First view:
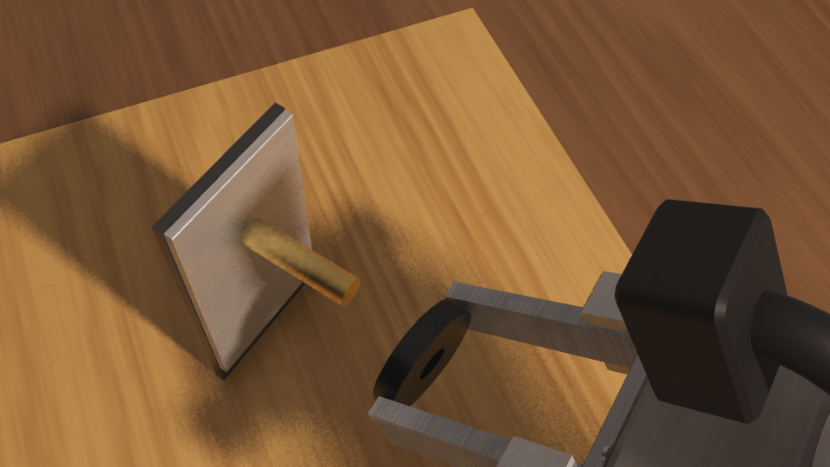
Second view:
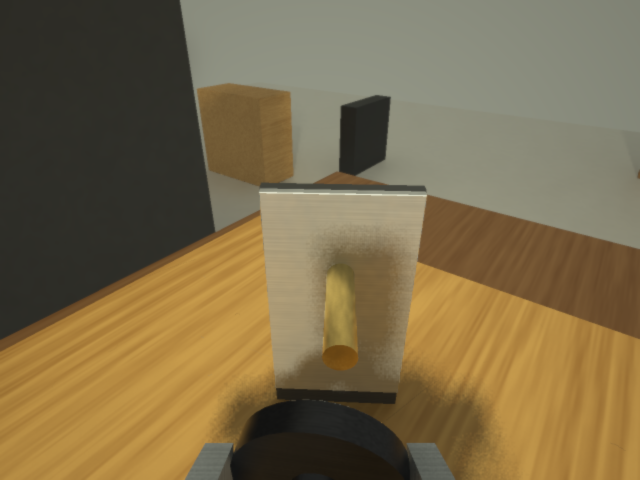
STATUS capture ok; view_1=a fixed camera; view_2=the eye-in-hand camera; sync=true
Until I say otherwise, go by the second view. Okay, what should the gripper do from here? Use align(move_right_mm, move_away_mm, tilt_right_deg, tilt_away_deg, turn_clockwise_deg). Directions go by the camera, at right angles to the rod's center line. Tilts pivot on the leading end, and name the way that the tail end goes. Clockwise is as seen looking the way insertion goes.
align(4.3, -3.6, 6, 0, 0)
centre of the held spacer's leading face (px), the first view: x=413, y=349
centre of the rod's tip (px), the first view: x=350, y=292
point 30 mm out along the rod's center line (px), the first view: x=422, y=336
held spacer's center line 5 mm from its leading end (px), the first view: x=424, y=357
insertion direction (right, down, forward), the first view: [-0.83, -0.48, 0.27]
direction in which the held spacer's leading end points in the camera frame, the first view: [-0.77, -0.56, 0.31]
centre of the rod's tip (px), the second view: x=340, y=357
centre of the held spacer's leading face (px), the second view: x=322, y=455
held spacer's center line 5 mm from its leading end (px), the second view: x=319, y=474
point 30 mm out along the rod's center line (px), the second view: x=339, y=449
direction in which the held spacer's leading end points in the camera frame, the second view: [0.15, -0.51, 0.85]
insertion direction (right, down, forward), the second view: [0.05, -0.50, 0.86]
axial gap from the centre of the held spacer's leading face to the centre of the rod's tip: 29.4 mm
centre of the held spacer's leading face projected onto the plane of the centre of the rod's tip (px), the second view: x=326, y=365
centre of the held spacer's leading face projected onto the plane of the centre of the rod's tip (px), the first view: x=344, y=306
